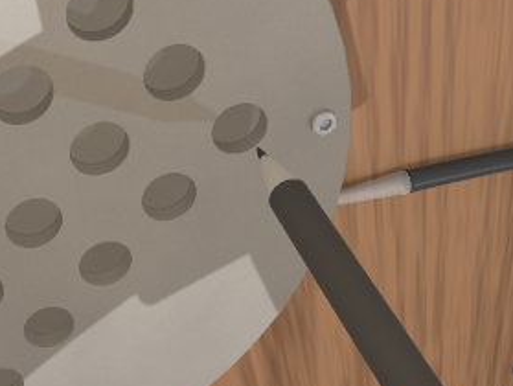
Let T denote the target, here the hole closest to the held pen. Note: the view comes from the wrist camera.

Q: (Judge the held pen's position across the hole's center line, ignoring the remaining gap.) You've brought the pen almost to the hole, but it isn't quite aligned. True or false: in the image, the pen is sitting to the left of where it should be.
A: False
